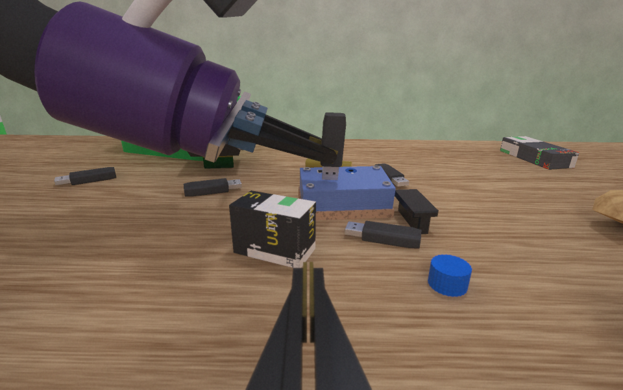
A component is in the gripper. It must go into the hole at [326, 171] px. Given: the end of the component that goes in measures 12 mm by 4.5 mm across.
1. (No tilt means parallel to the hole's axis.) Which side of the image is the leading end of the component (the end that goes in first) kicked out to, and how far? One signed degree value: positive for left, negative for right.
2°

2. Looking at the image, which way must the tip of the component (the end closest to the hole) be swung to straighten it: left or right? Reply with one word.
right

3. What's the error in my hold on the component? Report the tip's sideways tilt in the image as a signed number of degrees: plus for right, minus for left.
-2°

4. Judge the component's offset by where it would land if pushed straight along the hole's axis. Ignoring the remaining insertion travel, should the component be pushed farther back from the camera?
Yes.

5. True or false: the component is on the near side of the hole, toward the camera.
True

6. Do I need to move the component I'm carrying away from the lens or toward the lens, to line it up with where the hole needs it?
I need to move it away from the lens.

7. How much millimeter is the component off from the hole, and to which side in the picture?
3.2 mm to the right

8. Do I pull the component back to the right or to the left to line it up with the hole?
left

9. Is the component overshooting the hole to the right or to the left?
right
